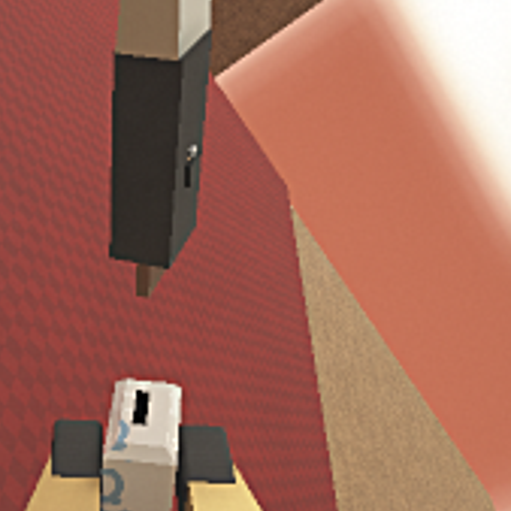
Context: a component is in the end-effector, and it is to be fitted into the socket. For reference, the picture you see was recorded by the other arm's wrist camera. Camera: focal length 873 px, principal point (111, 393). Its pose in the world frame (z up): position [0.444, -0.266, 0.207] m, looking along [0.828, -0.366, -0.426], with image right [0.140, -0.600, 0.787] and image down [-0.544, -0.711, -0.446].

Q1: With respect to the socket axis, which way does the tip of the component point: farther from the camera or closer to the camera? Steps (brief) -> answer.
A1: Tip at (151, 282)
30 mm back along its center line: (162, 92)
If it were straight, that would be at (168, 89)
The difference has a component of 3.6 px closer to the camera
At about 1.89 px/mm, that's 3.6 / 1.89 = 1.9 mm
Its back end leans asin(1.9 / 30) = 4° that way, so its tip points farther from the camera
So: Farther
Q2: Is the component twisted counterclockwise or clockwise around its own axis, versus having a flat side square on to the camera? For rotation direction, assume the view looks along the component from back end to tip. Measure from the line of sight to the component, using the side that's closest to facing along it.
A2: Clockwise
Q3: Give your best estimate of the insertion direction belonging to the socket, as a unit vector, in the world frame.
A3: [0.00, -0.76, -0.65]
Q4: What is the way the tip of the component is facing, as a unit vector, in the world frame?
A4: [0.06, -0.78, -0.63]
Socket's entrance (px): (141, 407)
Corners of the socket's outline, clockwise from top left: (136, 390), (150, 391), (146, 425), (131, 424)
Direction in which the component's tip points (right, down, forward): [-0.02, 0.80, 0.60]
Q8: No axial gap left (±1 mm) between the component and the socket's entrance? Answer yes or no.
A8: No
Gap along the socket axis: 24.3 mm
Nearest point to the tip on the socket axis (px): (152, 282)
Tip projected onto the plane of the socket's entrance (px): (140, 407)
